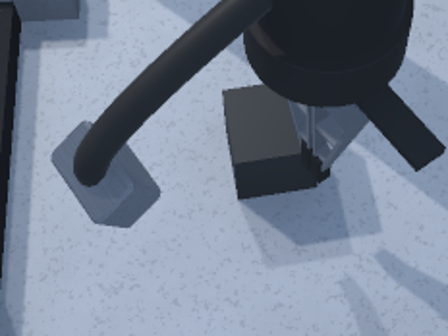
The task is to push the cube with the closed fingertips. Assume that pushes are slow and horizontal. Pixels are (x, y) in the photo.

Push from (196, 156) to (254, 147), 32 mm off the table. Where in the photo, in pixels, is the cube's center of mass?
(270, 139)

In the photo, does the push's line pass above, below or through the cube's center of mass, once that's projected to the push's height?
Below it

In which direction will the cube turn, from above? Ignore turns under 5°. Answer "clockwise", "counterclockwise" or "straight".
counterclockwise
